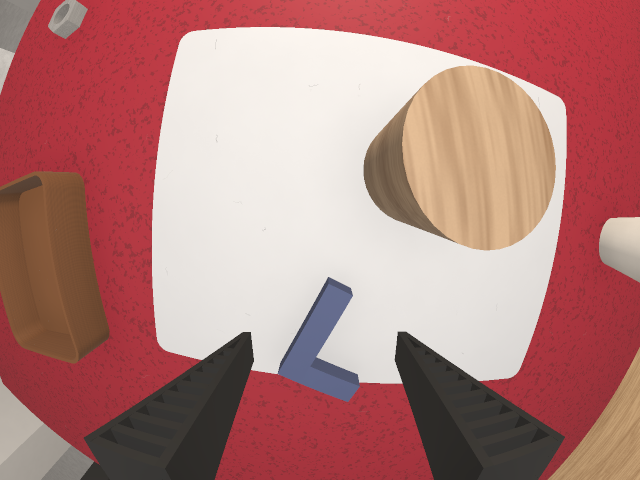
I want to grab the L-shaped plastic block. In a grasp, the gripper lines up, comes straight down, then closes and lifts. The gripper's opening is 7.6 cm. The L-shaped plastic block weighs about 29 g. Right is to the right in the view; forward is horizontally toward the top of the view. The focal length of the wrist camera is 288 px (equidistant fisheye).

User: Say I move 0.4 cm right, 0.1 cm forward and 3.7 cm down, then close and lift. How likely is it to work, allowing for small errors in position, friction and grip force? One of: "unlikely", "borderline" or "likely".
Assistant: unlikely

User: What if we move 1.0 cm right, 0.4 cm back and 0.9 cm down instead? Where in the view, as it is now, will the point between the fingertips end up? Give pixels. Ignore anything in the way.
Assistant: (342, 346)

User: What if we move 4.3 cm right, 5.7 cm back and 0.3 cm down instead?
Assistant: (392, 418)
